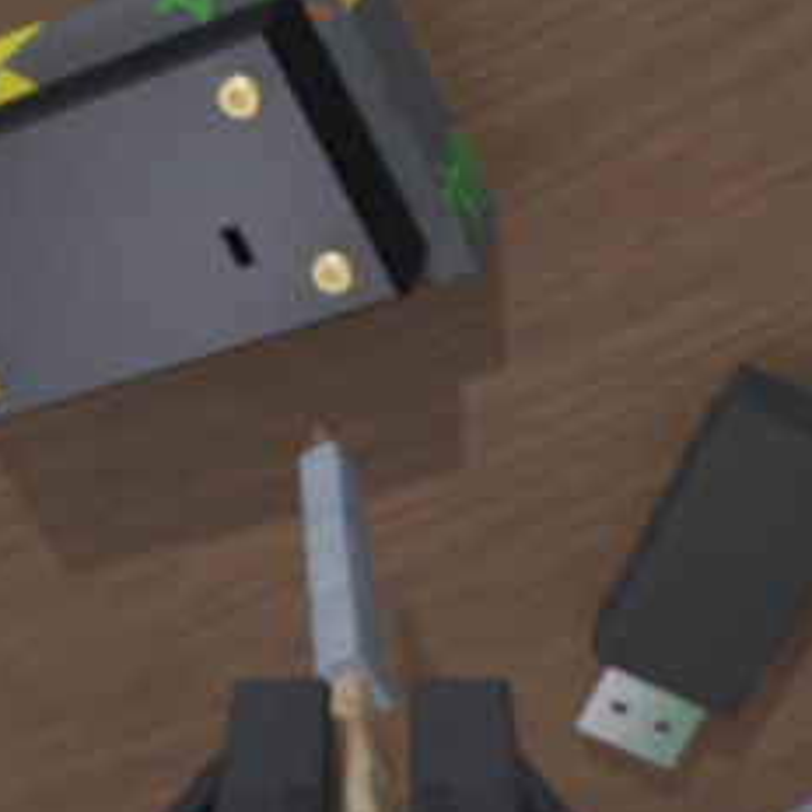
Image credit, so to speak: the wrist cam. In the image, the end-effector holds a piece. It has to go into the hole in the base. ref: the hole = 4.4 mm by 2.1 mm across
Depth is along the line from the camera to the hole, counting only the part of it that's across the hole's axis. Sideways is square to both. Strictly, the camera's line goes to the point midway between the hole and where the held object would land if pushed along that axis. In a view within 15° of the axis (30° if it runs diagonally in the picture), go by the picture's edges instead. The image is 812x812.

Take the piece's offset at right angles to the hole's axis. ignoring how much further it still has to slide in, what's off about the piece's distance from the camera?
it's too far

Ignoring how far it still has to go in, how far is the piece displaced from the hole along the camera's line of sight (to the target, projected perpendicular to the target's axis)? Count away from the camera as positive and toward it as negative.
+13 mm

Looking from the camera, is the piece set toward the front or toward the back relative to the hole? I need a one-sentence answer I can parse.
It is set toward the back.

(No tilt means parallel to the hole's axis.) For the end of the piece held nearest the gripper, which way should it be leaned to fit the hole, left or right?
left

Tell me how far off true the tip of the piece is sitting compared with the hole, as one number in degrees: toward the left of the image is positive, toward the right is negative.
16°

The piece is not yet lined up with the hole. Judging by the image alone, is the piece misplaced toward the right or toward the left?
Toward the right

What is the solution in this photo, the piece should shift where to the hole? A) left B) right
A

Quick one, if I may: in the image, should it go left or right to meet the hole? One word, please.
left

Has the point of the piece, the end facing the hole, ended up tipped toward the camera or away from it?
Away from it
